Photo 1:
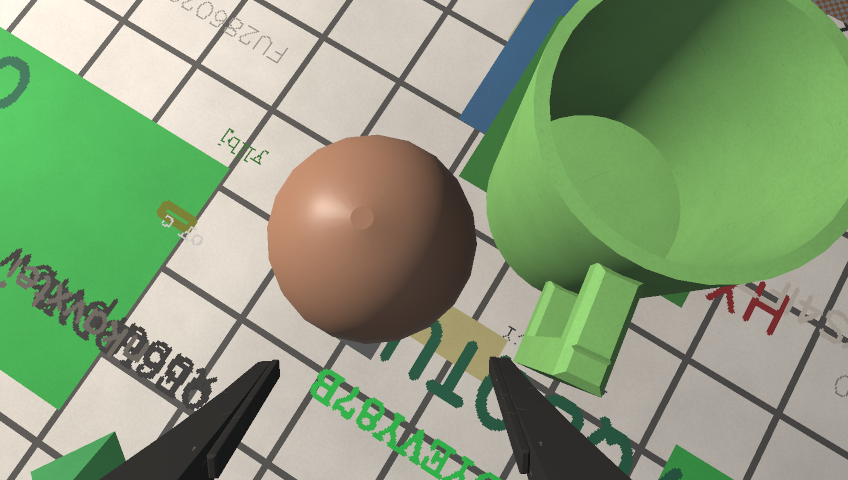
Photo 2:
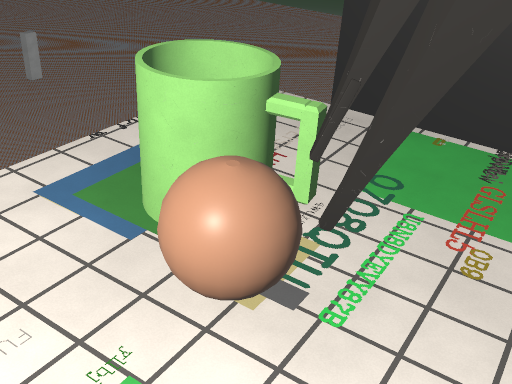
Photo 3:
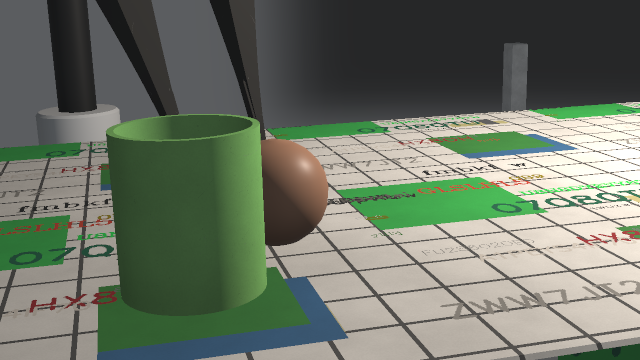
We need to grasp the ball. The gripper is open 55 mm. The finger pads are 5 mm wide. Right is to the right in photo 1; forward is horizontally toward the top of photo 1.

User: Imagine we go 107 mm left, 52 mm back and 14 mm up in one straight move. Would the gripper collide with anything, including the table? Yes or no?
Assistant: No
